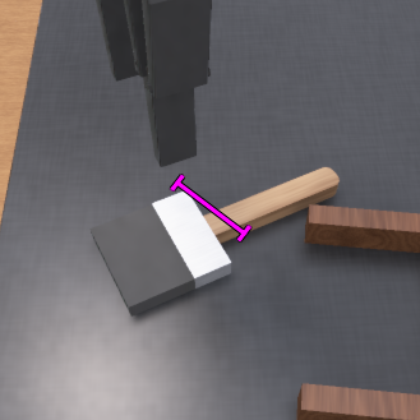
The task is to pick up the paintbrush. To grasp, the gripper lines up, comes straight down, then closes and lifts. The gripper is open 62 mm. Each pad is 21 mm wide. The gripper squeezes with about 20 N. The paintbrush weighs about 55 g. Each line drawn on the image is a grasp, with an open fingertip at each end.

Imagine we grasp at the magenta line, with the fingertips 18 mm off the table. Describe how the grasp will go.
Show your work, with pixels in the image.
Open fingertips: (177, 182) and (244, 233)
Way in: clear.
Between the pads: nothing. They close 5 mm short of it.
Answer: The fingers miss it, and close on air.
